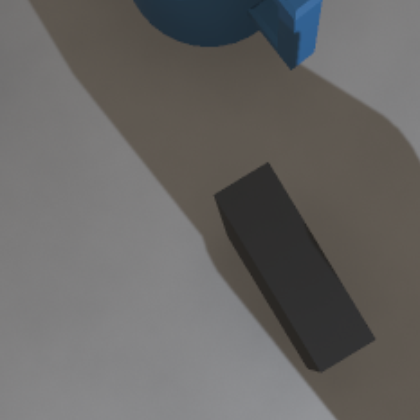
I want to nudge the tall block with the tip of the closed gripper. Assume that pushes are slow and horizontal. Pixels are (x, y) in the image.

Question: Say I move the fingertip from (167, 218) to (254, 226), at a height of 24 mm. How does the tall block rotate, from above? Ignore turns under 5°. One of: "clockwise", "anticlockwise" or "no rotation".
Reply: clockwise
